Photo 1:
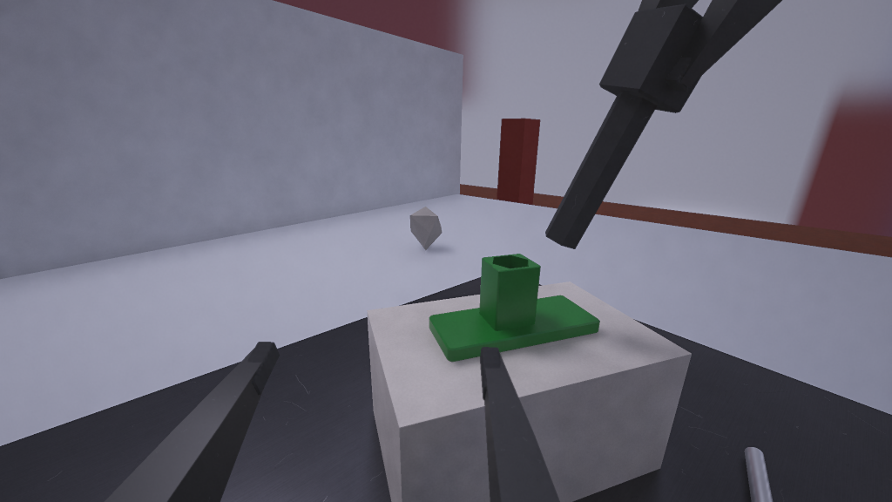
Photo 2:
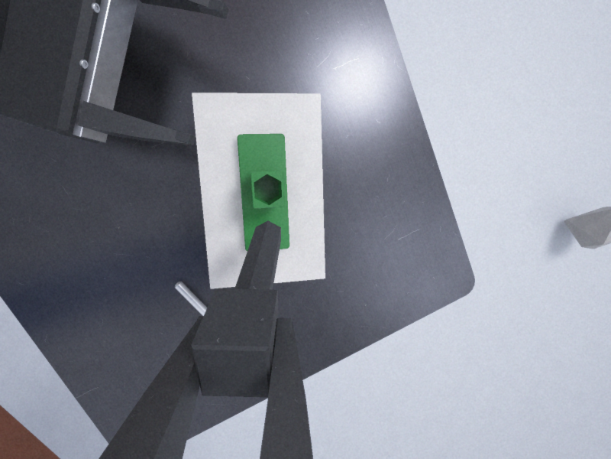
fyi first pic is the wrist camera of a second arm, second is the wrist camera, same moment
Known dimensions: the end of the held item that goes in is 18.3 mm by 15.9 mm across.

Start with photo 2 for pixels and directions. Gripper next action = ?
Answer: Tilt the held item's tail end 10° to the right and 18° toward the top of the picture, pivoting on its tip. Shift the held item 0.7 mm to the right and 27.2 mm toward the top of the picture. Then slide it straight in.
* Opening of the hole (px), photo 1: (510, 261)
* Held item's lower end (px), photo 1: (559, 240)
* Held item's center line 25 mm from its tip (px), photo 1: (583, 196)
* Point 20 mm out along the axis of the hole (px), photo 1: (513, 223)
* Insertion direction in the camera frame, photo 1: [-0.01, 0.95, 0.32]
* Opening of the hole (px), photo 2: (268, 189)
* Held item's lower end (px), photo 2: (268, 233)
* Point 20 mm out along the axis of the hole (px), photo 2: (269, 191)
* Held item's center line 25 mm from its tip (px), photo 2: (263, 254)
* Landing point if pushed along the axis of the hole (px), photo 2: (267, 231)
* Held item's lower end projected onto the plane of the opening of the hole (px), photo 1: (557, 257)
